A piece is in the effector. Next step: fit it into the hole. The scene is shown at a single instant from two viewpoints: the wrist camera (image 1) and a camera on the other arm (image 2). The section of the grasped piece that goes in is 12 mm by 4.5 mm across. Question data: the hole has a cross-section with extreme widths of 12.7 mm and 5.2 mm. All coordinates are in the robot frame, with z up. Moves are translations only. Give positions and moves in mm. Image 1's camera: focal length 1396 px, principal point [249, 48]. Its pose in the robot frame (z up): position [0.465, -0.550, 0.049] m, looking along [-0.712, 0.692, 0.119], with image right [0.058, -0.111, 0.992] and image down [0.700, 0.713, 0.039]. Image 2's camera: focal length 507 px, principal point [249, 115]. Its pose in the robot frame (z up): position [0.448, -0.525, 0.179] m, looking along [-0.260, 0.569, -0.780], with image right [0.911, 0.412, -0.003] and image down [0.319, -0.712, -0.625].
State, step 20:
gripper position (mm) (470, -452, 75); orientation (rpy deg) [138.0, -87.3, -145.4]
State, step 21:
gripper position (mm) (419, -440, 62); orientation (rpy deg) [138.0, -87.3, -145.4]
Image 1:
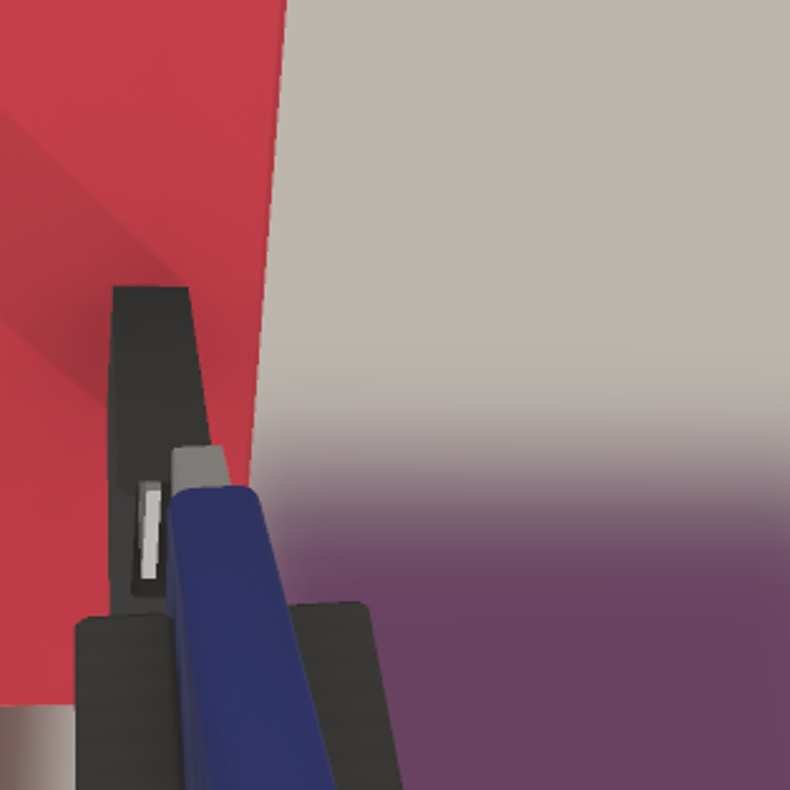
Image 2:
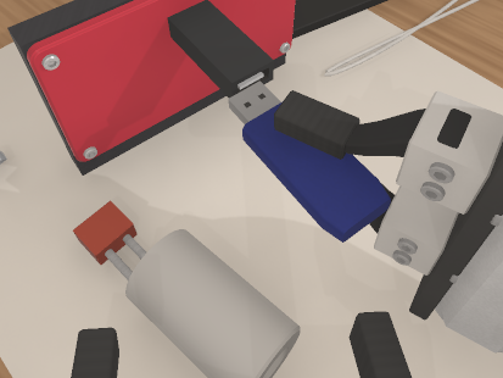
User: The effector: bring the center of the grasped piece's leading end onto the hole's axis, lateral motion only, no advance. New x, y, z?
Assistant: (422, -434, 59)

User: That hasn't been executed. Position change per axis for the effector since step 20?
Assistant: (-51, 12, -13)

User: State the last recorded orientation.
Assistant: [138.0, -87.3, -145.4]

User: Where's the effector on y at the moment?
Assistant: -440 mm
